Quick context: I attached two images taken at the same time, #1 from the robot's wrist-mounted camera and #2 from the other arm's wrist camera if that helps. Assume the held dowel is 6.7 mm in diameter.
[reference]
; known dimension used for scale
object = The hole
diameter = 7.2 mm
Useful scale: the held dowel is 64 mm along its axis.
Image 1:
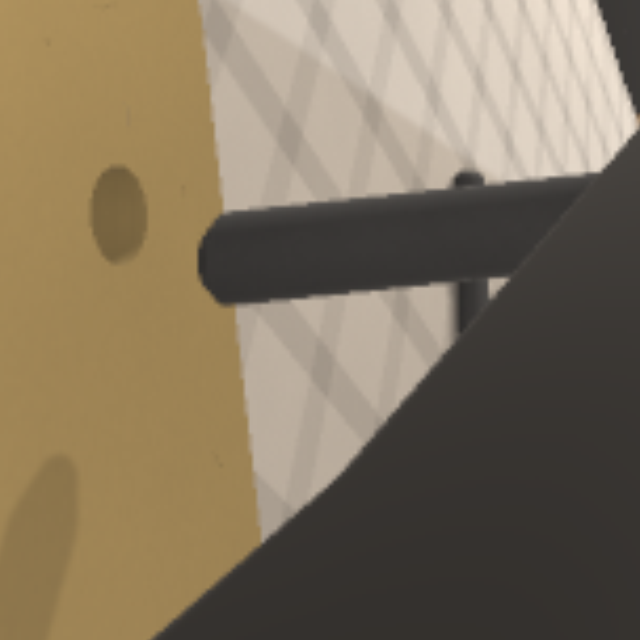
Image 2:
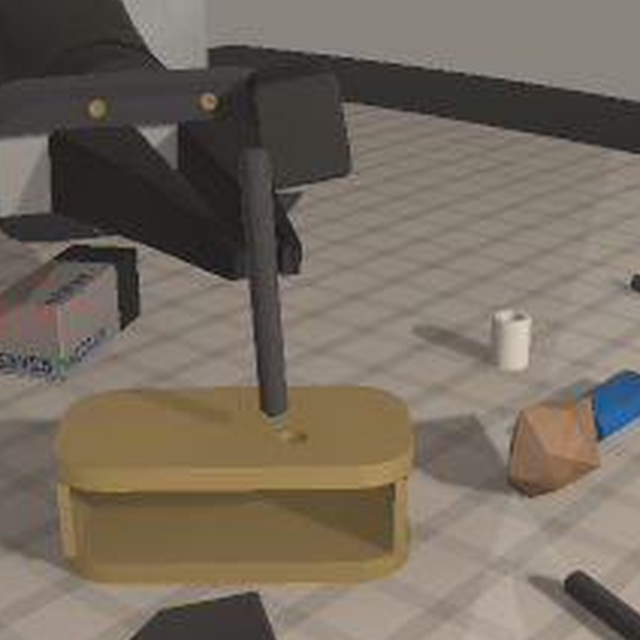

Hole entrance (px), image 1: [119, 214]
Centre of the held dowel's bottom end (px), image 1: [211, 260]
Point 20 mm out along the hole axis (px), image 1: [386, 173]
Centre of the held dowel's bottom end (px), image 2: [274, 412]
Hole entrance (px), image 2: [292, 437]
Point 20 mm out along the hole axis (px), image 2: [291, 360]
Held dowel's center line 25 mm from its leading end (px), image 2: [266, 314]
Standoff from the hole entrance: 6.6 mm
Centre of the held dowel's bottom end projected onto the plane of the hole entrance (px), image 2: [274, 436]
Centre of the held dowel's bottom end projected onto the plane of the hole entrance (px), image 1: [123, 273]

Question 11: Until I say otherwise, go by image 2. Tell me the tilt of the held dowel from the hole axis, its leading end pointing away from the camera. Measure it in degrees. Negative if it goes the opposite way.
1

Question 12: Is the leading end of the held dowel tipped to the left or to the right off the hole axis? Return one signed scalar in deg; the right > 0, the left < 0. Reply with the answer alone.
3

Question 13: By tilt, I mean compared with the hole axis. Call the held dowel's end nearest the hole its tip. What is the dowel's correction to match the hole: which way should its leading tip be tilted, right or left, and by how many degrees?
Left, 3 degrees

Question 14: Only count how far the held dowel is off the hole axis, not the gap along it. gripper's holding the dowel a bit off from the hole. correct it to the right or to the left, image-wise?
to the right

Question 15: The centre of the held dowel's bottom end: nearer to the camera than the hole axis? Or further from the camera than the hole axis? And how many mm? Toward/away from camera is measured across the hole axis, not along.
Further, 0.4 mm

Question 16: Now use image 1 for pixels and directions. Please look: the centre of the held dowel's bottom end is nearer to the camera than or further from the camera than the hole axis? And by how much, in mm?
0.0 mm
